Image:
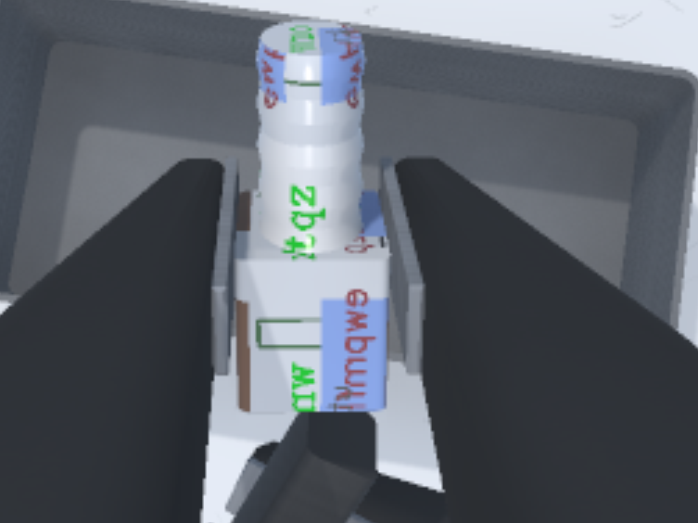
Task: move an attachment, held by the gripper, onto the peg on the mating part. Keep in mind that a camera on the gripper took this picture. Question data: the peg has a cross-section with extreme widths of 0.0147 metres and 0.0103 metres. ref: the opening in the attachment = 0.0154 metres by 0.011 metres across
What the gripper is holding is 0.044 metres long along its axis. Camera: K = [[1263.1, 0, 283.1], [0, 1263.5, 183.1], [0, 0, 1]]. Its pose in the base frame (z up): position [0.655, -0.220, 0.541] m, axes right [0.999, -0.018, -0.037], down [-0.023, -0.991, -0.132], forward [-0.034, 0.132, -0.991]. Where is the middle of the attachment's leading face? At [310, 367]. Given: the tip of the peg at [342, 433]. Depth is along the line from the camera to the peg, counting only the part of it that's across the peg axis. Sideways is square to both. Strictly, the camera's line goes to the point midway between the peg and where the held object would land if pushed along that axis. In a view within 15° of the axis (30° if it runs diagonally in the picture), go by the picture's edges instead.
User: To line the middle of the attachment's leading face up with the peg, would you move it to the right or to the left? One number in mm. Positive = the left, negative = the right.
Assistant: -8.1
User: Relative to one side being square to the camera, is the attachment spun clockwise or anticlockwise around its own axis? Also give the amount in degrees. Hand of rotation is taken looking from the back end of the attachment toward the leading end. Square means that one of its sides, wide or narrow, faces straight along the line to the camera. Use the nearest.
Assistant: 1 deg anticlockwise
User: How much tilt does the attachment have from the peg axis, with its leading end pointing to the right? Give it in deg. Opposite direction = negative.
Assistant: +27
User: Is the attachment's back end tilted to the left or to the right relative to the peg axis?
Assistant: left
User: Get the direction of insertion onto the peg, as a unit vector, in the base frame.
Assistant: [-0.47, -0.73, -0.49]
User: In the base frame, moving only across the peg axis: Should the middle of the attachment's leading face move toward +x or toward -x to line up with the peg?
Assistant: +x
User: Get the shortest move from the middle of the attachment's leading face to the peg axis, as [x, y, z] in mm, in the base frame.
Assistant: [8.1, -2.7, -3.8]
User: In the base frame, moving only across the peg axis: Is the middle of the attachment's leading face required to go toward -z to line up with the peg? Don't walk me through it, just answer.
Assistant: yes
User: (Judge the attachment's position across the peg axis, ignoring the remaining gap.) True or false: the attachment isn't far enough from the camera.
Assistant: True
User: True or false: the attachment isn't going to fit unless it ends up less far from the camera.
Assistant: False
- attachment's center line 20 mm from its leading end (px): [310, 224]
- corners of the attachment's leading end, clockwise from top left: [242, 328], [374, 327], [387, 412], [237, 414]
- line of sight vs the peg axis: 58 deg
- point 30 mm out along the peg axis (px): [453, 260]
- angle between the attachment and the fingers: 90 deg
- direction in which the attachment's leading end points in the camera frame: [0.01, 0.94, 0.35]
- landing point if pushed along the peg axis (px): [281, 415]
